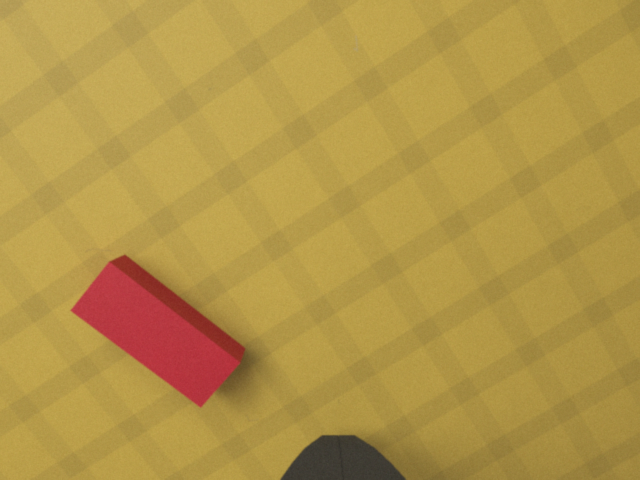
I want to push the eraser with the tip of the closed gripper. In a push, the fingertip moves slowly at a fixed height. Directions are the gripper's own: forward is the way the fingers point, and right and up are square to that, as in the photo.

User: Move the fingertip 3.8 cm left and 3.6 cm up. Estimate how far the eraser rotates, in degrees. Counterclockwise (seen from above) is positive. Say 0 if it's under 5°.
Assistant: 9
